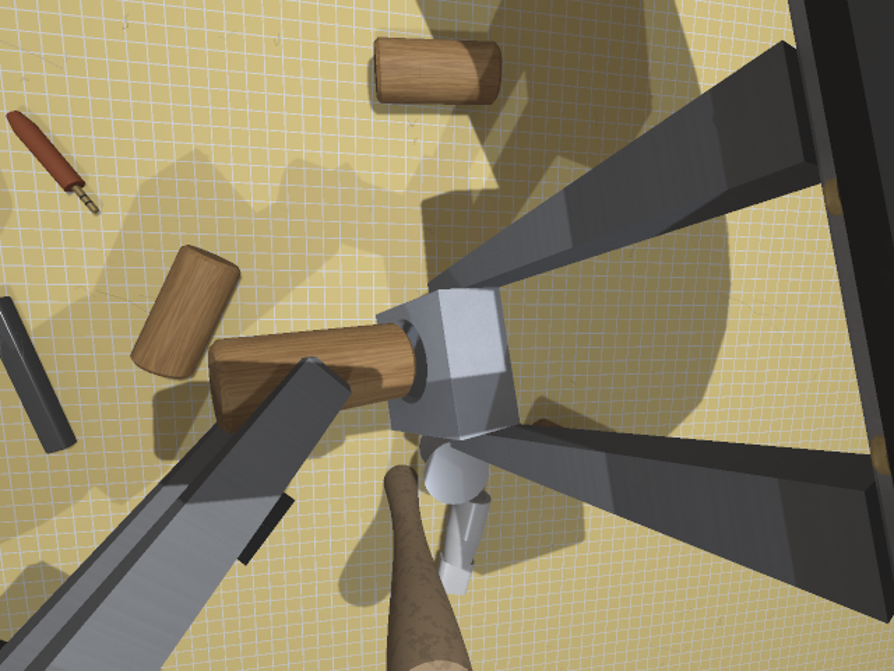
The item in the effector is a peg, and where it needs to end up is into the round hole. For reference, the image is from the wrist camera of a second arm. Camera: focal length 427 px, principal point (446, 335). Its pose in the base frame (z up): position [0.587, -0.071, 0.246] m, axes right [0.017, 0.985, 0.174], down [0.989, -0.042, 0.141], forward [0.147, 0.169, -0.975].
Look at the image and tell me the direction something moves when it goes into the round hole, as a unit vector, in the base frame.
[0.00, 0.91, -0.41]
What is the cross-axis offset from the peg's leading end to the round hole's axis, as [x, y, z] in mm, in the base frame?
[2.1, -1.9, -4.2]
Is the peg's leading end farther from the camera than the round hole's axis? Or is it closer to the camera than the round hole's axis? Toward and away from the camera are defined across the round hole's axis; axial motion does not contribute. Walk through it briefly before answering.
Tip at (399, 359), round hole at (405, 361)
Gap along the axis ≈ 5.0 mm
Pushed straight in, it lands at (410, 358)
Its miss has a component of 6.0 px closer to the camera
Scale that way ≈ 1.22 px/mm
Offset = 6.0 / 1.22 = 4.9 mm
Final answer: Closer
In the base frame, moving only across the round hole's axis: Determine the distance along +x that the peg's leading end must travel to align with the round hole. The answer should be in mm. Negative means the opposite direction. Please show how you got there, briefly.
Move down in the image ≈ 1.0 mm, along [0.97, 0.09, 0.21]
Move farther from the camera ≈ 4.9 mm, along [0.23, -0.40, -0.89]
x: 1.0 × 0.97 + 4.9 × 0.23 = 2.1 mm
Final answer: 2.1
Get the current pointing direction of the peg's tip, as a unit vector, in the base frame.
[0.00, 0.90, -0.43]
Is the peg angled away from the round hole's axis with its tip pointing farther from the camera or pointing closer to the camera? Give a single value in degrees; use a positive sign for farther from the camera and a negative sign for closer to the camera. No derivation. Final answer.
1
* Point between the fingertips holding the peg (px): (314, 369)
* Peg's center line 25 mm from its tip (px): (335, 369)
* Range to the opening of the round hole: 16.9 cm
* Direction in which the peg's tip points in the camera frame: [0.81, -0.10, 0.57]
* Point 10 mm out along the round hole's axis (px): (382, 364)
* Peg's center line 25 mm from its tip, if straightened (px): (334, 368)
